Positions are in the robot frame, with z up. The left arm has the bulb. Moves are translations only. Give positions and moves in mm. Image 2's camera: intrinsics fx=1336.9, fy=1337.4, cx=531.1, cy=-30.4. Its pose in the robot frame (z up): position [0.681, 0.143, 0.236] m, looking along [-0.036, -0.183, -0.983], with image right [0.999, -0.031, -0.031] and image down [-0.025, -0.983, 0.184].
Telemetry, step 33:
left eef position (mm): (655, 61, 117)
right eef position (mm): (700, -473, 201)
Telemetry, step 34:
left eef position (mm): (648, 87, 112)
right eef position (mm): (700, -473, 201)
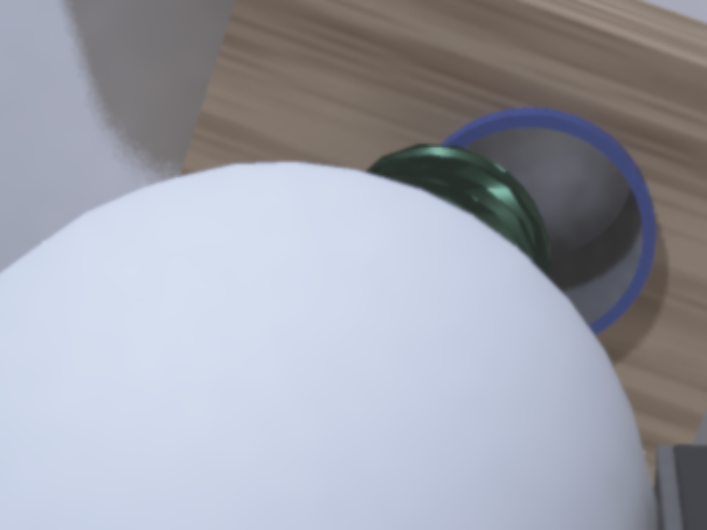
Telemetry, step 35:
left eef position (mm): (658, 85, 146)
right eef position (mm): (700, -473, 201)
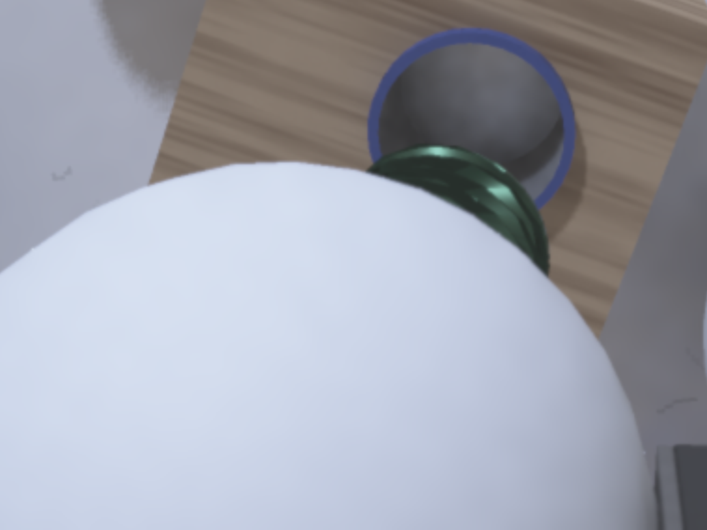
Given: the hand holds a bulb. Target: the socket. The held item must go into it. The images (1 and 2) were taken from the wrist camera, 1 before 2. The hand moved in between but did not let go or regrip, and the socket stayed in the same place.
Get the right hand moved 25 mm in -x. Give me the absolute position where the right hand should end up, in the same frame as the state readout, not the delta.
(675, -473, 201)
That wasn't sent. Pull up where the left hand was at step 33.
(655, 61, 117)
